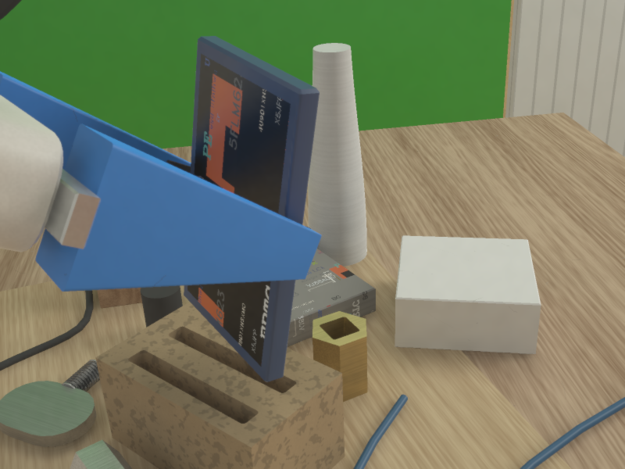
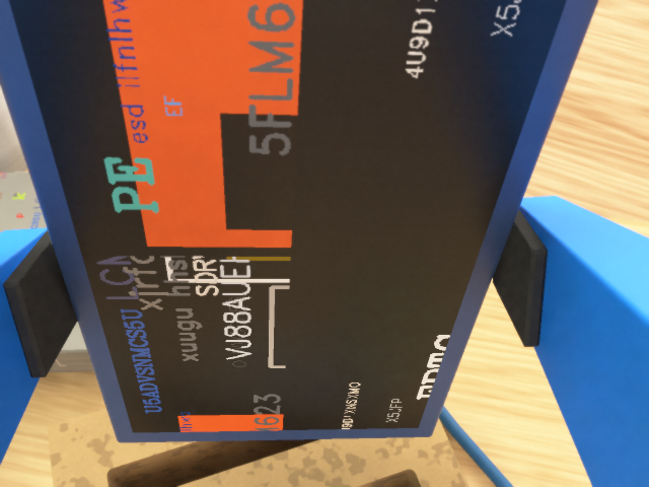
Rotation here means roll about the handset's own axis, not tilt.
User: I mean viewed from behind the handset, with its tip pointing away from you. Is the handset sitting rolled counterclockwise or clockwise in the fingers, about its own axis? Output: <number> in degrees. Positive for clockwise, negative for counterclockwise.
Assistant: -1

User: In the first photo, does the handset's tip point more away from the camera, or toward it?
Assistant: Away
